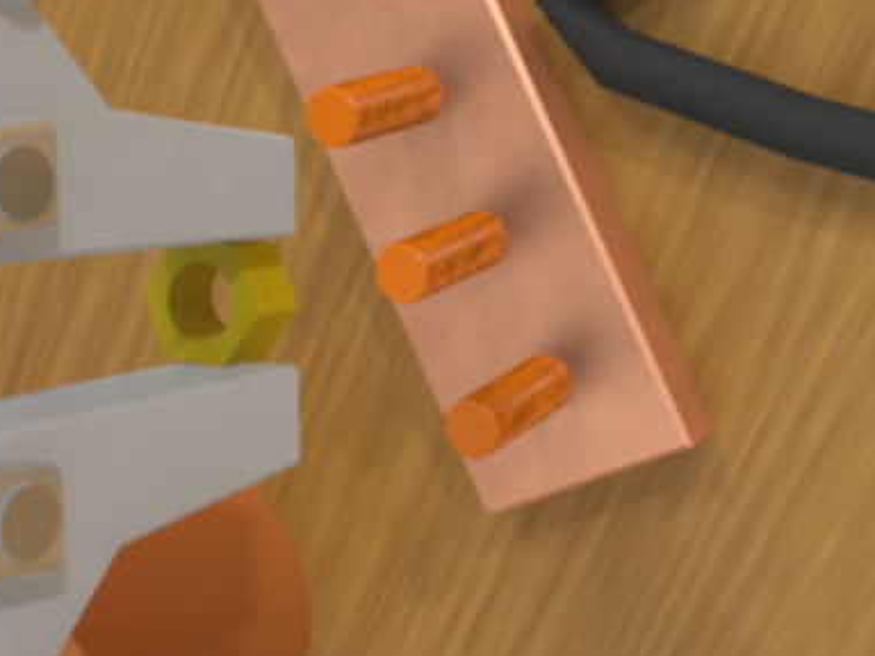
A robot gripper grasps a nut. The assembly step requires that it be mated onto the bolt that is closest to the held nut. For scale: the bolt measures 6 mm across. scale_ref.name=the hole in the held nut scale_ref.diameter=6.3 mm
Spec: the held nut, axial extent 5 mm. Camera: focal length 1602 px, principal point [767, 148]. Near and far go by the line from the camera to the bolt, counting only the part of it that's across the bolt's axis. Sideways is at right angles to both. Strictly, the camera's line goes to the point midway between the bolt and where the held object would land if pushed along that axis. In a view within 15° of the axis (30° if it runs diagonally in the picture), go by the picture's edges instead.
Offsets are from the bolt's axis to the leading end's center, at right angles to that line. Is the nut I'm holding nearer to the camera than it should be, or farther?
It's nearer than it should be.
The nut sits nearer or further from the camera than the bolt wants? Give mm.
Nearer, 2 mm.
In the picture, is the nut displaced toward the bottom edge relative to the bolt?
No
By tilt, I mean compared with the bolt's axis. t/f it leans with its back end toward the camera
true
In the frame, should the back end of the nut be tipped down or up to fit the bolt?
down
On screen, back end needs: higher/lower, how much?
Lower, 9°
